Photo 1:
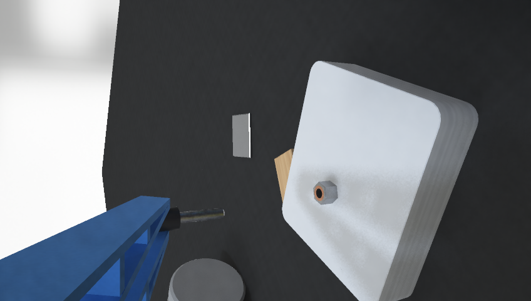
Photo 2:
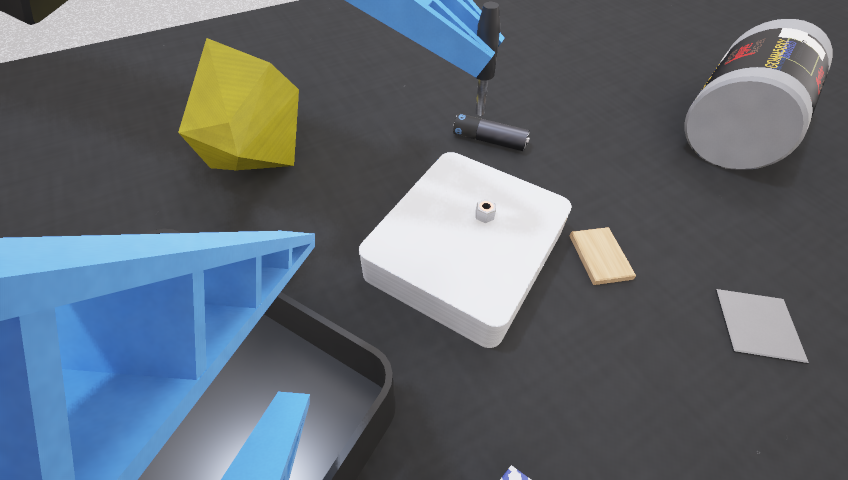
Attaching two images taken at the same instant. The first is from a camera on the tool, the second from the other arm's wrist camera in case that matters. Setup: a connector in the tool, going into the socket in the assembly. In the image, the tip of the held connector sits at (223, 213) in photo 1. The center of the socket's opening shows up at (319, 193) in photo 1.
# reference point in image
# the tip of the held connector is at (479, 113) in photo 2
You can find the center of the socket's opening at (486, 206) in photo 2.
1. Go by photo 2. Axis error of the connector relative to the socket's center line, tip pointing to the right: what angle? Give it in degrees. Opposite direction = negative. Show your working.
Tip at (479, 113)
30 mm back along its center line: (487, 44)
If it were straight, that would be at (489, 44)
The difference has a component of 2.6 px to the left
At about 2.73 px/mm, that's 2.6 / 2.73 = 1.0 mm
Its tail end leans asin(1.0 / 30) = 2° that way, so its tip points to the right
Answer: 2

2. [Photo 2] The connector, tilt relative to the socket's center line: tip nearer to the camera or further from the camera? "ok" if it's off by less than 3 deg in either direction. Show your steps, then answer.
Tip at (479, 113)
30 mm back along its center line: (487, 44)
If it were straight, that would be at (489, 44)
The difference has a component of 0.9 px nearer to the camera
At about 1.35 px/mm, that's 0.9 / 1.35 = 0.7 mm
Its tail end leans asin(0.7 / 30) = 1° that way, so its tip points further from the camera
Answer: ok

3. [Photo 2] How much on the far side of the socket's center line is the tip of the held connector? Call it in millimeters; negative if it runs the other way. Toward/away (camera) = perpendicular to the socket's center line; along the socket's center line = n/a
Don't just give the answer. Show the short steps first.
Photo 2: tip at (479, 113), socket at (486, 206)
Photo 1: tip at (223, 213), socket at (319, 193)
Let g be the gap along the axis, d the offset away from photo 2's camera, and s the offset to the right in photo 2
s ≈ -10.1 mm
In photo 2 it looks 37.7 mm out along the axis: 0.7 g + 0.72 d + 0.02 s = 37.7
In photo 1 it looks 3.3 mm across the axis (down is positive): 0.98 d - 0.22 s = 3.3
Solving: g = 53.0 mm, d = 1.1 mm
Answer: 1.1
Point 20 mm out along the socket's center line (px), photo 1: (283, 197)
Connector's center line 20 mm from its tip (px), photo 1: (171, 218)
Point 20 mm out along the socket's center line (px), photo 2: (492, 177)
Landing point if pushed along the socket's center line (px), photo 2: (467, 201)
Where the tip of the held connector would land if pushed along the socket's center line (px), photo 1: (332, 199)

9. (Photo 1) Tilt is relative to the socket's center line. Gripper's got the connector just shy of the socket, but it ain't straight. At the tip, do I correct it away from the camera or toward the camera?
Toward

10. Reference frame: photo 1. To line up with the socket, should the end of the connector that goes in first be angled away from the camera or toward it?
toward
